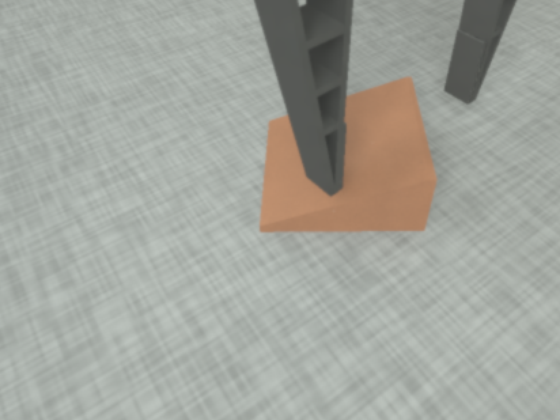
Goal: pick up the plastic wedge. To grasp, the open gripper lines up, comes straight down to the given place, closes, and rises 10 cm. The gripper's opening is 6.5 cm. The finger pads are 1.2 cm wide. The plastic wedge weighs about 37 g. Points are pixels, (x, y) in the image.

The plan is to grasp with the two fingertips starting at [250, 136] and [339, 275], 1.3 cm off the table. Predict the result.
The fingers miss it, and close on air.
